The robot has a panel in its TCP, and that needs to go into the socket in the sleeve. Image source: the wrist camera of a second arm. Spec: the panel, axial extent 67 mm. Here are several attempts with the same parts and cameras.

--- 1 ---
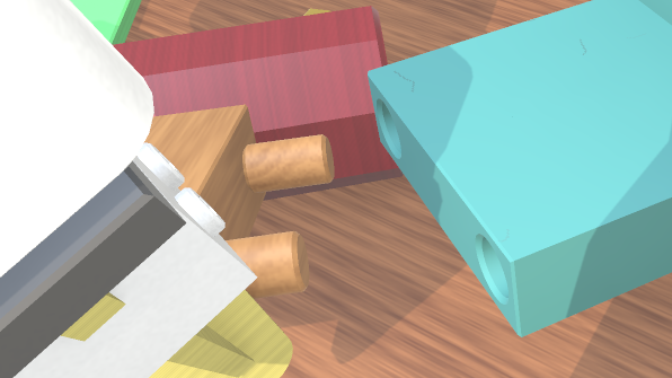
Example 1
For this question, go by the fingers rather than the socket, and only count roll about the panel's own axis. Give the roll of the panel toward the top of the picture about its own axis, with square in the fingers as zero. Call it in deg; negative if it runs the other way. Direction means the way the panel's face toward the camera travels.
29
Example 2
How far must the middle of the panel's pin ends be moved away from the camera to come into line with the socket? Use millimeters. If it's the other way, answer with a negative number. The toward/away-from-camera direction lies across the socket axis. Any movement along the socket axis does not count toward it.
-5.9
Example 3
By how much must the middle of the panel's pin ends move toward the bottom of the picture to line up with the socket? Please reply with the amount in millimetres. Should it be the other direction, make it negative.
4.6
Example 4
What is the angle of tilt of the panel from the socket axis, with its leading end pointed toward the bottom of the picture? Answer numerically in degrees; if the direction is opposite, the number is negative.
12

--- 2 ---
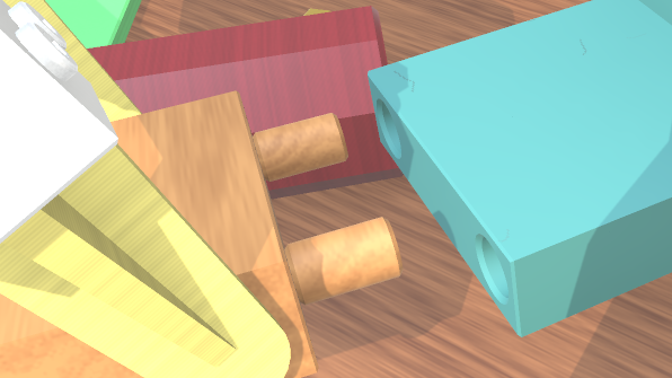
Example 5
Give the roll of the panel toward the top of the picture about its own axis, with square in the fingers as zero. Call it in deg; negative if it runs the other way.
0
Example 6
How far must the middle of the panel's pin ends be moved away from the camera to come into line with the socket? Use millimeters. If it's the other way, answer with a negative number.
-0.3
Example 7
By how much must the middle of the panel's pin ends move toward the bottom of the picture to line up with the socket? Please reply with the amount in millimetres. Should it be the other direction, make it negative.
4.7
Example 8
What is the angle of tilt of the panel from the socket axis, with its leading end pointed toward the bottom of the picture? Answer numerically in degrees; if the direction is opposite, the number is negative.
4

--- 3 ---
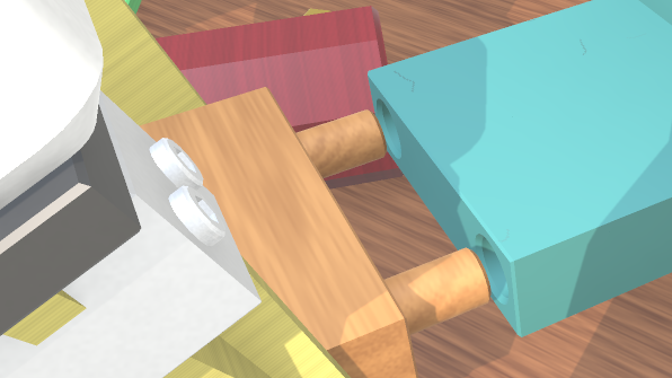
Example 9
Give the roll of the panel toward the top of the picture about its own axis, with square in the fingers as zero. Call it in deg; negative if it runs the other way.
0
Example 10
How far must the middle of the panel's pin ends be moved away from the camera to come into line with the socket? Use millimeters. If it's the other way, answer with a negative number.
0.0
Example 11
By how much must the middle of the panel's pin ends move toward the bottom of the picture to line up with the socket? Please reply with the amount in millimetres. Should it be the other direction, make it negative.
0.0
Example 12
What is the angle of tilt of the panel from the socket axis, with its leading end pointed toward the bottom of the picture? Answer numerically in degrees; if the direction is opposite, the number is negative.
0

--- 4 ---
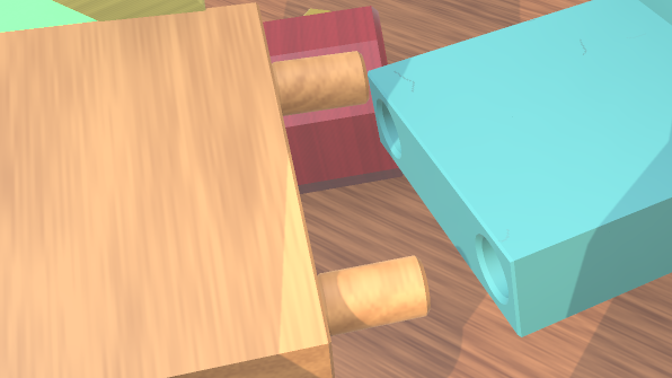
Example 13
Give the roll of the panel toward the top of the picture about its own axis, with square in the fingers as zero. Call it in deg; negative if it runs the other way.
18
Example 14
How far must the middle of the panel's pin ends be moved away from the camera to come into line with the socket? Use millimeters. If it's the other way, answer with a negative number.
5.6
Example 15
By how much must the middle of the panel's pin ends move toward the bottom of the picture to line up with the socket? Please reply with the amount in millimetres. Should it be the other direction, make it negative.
4.9
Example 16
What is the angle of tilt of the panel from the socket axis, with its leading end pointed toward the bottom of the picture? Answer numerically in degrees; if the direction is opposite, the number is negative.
10

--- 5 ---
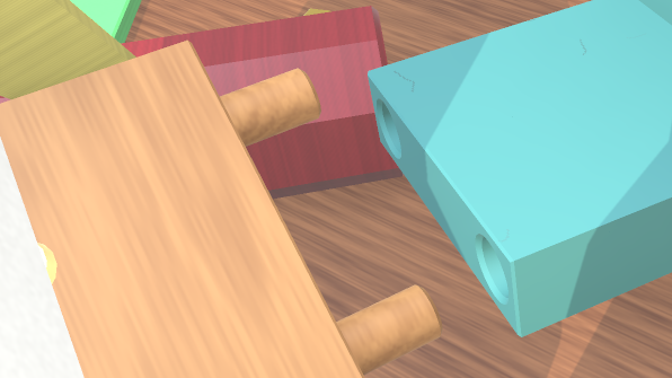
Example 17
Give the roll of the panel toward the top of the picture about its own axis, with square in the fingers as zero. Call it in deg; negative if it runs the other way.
0
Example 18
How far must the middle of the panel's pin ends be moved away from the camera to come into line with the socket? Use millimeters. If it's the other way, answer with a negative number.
0.6
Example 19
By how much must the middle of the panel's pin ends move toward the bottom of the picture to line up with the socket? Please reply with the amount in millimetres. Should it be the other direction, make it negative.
2.9
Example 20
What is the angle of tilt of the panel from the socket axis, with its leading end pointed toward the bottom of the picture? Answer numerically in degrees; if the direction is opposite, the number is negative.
-3

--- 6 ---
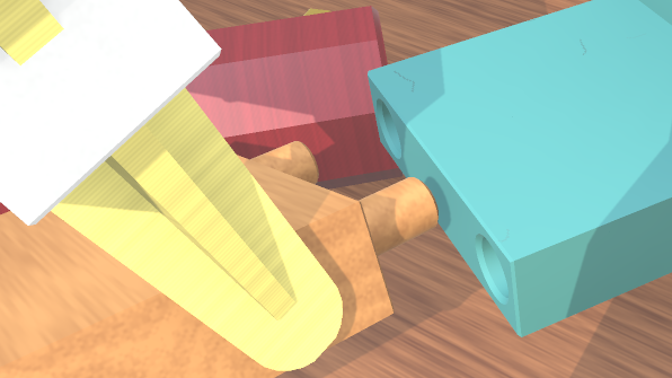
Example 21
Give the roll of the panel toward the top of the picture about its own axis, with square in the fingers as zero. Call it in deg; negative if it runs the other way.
0
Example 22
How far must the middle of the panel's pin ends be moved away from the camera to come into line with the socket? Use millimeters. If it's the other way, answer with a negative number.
-12.5
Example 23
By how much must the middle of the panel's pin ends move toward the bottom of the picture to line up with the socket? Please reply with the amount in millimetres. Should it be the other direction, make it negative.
5.9
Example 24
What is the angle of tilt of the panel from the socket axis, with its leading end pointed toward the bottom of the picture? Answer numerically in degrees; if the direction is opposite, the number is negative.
-5

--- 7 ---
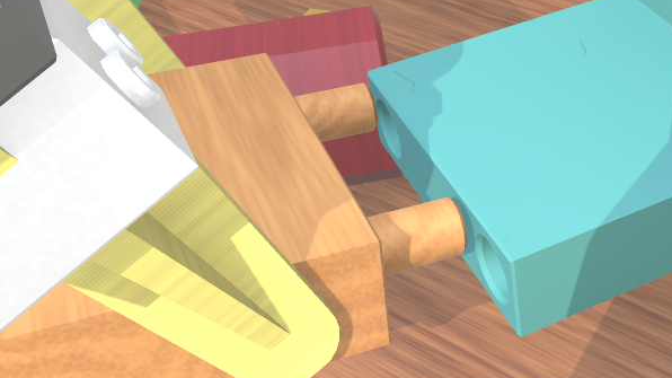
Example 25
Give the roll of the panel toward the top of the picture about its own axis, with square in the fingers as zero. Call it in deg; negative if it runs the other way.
0
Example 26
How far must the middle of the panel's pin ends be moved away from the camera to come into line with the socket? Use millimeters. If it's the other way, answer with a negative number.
-3.6
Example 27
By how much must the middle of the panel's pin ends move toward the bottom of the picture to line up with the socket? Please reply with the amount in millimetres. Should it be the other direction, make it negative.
6.1
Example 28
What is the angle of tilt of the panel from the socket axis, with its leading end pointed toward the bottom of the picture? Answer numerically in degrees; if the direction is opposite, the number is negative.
6

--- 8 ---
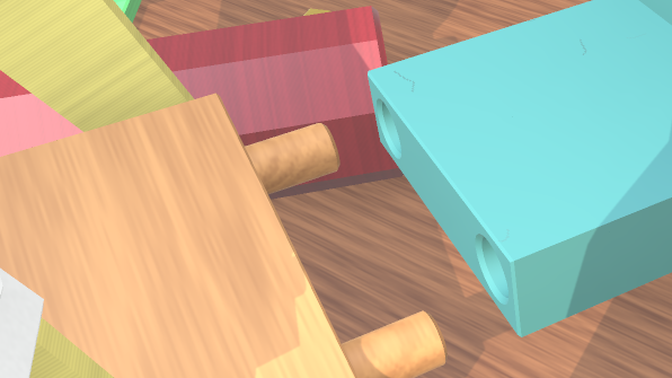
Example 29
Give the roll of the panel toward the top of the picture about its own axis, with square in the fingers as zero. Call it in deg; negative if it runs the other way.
-14
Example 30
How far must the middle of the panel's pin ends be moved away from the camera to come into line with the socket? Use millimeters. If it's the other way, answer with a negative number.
-3.2
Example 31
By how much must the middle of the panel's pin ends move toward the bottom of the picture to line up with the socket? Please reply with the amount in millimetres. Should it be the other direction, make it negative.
-3.1
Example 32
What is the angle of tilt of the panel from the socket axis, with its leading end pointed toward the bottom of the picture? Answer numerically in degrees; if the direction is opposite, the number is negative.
0
